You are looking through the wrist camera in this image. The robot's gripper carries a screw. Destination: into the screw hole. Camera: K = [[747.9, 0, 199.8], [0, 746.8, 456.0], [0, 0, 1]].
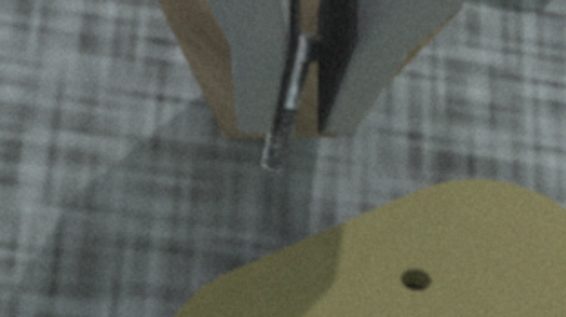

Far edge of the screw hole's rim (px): x=417, y=268
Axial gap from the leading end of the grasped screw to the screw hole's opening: 19.0 mm
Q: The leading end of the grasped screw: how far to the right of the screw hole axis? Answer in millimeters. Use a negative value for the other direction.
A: -27.0
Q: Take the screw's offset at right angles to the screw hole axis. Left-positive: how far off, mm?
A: 27.0 mm
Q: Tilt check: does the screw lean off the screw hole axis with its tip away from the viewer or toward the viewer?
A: Toward
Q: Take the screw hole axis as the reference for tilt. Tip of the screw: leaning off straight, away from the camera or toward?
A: Toward
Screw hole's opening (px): x=416, y=279
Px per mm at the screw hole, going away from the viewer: 4.1
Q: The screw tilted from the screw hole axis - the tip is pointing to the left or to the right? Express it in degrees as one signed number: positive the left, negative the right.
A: 7.3
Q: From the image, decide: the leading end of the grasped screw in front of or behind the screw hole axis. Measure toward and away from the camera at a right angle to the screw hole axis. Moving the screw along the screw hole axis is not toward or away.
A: Behind
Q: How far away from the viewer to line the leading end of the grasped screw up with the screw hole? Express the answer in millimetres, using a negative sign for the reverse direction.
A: -1.5
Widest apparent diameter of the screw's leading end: 25 px
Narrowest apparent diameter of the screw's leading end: 8 px
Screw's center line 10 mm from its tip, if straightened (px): x=276, y=111
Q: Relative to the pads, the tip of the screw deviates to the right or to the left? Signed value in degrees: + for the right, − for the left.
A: -9.9
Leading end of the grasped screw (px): x=272, y=166
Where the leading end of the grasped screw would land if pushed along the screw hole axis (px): x=267, y=253
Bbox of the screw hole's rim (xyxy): [400, 268, 431, 291]
